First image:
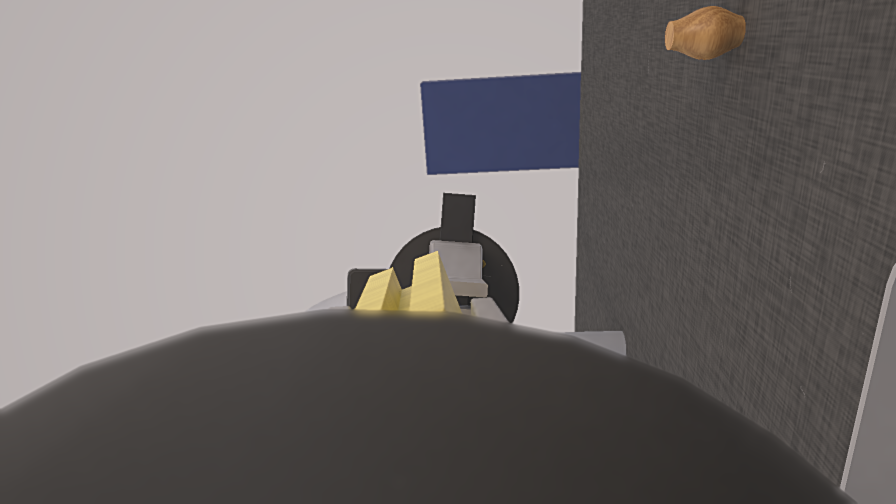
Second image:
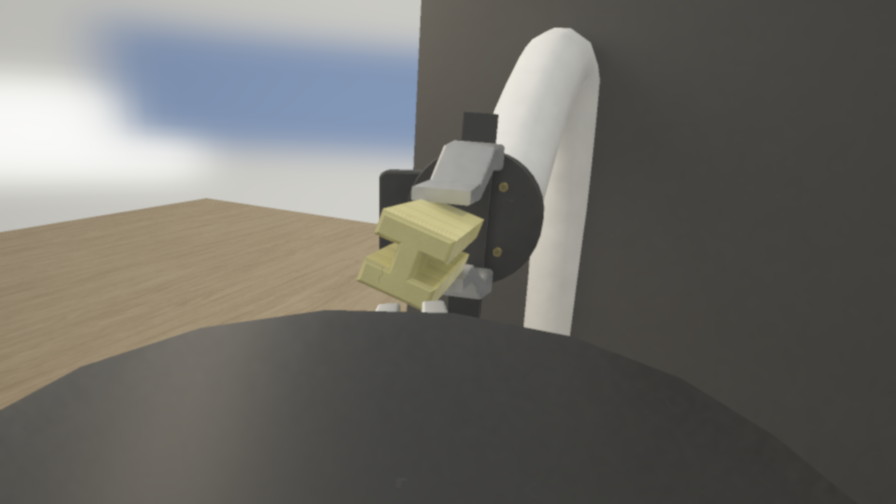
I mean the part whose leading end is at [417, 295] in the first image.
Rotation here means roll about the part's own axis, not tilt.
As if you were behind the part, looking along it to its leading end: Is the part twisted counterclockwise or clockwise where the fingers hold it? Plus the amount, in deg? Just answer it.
18° counterclockwise

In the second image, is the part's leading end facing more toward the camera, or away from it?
Toward
